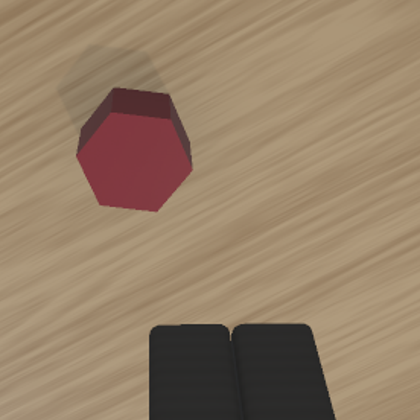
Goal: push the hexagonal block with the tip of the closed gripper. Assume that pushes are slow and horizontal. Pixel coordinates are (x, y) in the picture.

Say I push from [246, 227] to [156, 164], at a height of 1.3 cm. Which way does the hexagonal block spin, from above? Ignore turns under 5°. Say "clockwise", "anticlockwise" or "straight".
straight

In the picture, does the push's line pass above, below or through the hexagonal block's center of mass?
Through it

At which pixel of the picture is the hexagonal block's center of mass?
[135, 148]

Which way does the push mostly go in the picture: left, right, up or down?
left
